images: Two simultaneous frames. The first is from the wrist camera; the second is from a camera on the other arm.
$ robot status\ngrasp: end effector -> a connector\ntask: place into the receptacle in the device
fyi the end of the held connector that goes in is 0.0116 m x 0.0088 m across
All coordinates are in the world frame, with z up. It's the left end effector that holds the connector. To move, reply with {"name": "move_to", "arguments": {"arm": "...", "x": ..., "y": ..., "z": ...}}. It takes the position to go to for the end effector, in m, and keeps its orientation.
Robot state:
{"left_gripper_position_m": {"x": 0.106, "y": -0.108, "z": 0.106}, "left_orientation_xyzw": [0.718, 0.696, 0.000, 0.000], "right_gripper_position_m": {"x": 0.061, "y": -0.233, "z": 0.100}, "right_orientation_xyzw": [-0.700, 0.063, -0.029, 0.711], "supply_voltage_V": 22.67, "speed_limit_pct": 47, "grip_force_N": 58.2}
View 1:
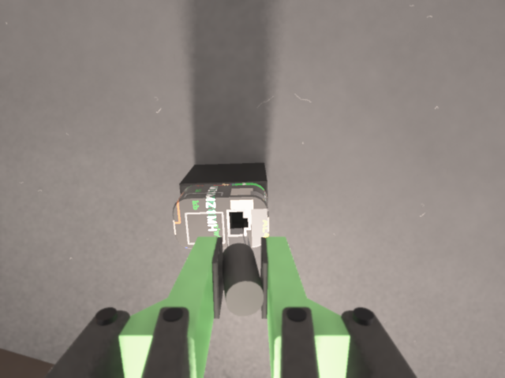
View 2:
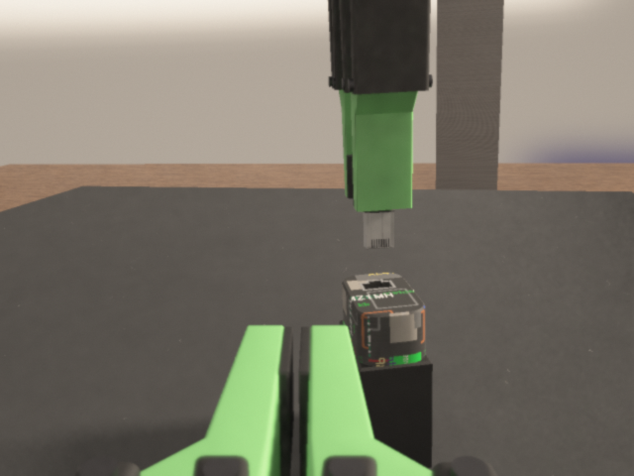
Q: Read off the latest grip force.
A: 58.2 N

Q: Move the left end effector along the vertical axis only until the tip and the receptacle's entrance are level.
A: {"name": "move_to", "arguments": {"arm": "left", "x": 0.106, "y": -0.108, "z": 0.089}}

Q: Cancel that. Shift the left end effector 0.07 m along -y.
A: {"name": "move_to", "arguments": {"arm": "left", "x": 0.106, "y": -0.178, "z": 0.106}}
